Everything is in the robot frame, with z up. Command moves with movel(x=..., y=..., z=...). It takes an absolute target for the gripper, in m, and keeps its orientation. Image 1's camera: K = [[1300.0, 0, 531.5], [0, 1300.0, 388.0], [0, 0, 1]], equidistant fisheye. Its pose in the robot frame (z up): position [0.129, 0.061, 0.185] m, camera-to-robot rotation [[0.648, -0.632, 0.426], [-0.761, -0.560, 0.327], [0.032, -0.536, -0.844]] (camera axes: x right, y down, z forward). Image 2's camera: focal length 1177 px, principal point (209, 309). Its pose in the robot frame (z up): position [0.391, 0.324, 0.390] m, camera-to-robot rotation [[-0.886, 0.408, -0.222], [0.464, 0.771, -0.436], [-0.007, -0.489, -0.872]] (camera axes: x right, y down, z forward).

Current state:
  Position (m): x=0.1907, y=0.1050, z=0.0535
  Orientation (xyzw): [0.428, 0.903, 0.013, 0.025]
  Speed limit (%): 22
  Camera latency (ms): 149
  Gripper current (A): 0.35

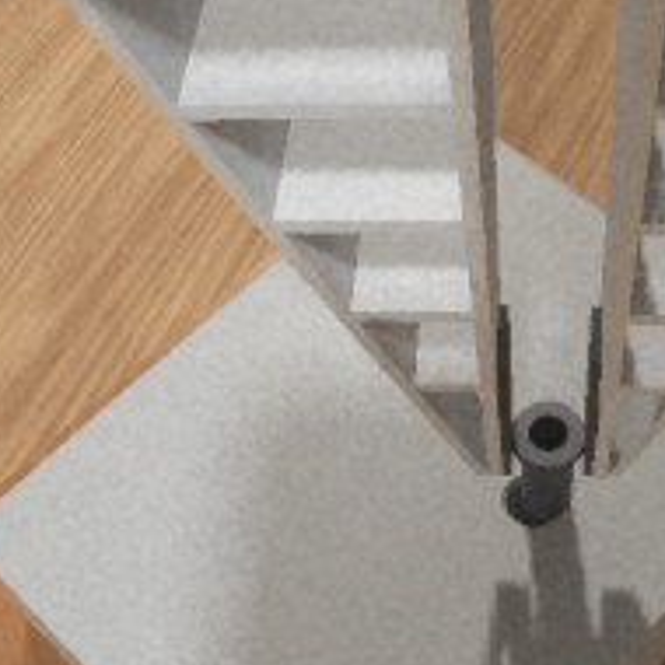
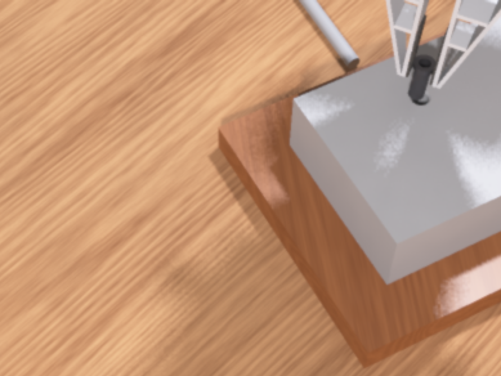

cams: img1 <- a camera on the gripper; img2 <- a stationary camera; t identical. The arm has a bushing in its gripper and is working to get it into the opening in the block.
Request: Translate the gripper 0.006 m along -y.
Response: movel(x=0.1907, y=0.0990, z=0.0535)
